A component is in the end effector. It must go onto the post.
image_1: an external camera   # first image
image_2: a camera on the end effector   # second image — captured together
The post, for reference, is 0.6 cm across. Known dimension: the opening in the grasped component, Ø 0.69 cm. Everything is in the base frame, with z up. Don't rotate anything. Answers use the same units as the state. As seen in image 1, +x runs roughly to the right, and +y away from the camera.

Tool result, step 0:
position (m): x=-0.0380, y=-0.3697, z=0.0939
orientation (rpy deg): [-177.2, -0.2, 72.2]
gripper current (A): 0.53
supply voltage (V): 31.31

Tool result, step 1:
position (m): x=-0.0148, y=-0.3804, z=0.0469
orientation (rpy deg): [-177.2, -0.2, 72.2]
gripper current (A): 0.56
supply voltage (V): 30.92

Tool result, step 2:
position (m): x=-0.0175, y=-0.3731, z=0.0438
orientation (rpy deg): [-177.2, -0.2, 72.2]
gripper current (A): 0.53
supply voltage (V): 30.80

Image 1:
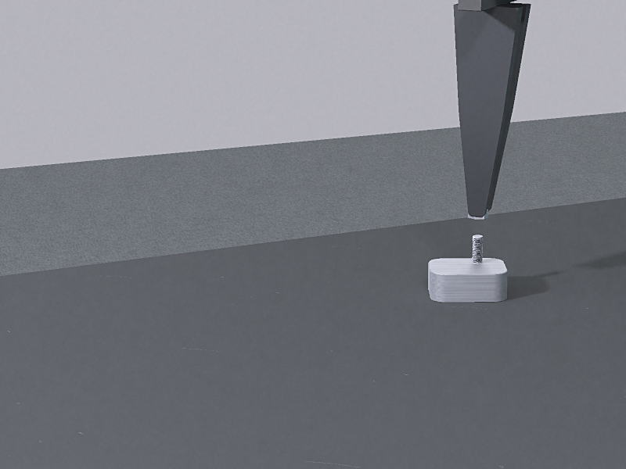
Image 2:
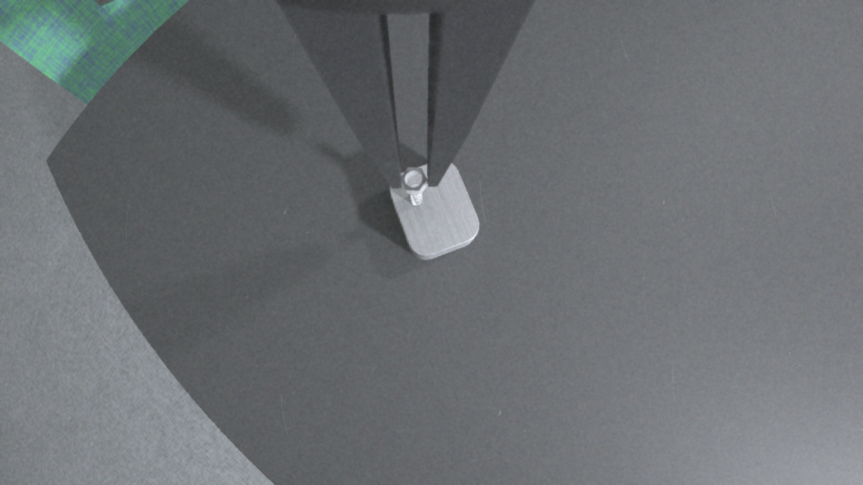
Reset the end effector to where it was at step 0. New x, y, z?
x=-0.0380, y=-0.3697, z=0.0939

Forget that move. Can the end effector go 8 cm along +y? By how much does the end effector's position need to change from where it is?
x=0.0000, y=0.0800, z=0.0000
